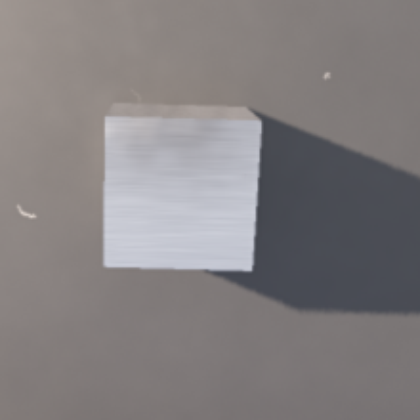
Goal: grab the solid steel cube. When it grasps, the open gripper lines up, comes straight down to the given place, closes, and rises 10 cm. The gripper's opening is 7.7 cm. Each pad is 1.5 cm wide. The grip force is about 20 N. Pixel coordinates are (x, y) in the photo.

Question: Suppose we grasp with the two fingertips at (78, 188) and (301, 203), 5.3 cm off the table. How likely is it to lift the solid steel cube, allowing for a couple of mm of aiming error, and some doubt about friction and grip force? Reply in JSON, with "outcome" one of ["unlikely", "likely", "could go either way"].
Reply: {"outcome": "could go either way"}
